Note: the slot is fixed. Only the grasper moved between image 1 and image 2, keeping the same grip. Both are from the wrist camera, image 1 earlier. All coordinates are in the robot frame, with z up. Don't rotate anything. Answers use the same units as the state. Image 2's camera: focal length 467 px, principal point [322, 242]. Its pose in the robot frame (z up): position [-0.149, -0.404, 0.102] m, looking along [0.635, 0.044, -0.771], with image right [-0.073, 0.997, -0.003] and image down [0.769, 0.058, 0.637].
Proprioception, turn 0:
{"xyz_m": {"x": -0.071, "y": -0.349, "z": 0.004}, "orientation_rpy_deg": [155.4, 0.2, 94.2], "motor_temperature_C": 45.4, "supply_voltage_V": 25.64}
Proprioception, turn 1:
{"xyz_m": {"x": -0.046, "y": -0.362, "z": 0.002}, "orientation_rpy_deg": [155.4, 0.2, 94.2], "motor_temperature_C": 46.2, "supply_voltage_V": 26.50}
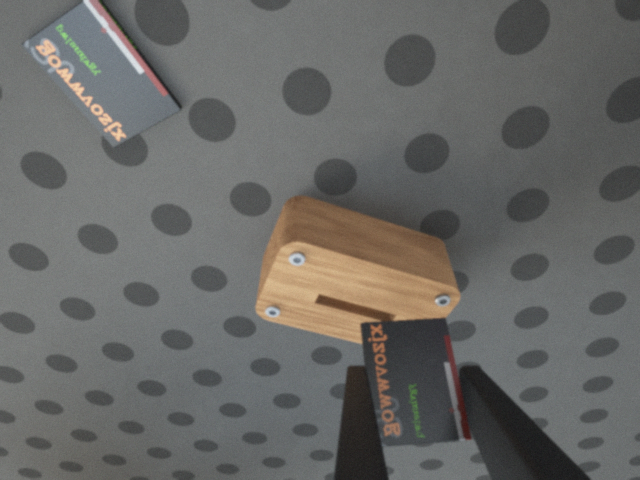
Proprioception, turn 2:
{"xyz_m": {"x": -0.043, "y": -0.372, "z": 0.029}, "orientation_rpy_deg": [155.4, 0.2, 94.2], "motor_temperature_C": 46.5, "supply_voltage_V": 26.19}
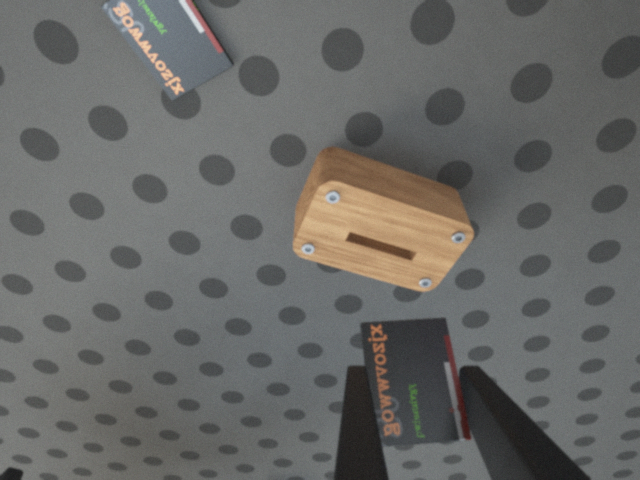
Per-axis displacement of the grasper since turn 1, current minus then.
{"x": 0.003, "y": -0.010, "z": 0.027}
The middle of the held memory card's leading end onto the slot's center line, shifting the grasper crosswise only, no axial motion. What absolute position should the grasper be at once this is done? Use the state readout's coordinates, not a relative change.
{"x": -0.038, "y": -0.374, "z": 0.029}
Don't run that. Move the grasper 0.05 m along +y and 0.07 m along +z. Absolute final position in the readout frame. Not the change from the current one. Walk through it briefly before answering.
Now at {"x": -0.043, "y": -0.372, "z": 0.029}
Move by {"x": 0.000, "y": 0.050, "z": 0.070}
x: -0.043 + 0.000 = -0.043
y: -0.372 + 0.050 = -0.322
z: 0.029 + 0.070 = 0.099
Answer: {"x": -0.043, "y": -0.322, "z": 0.099}
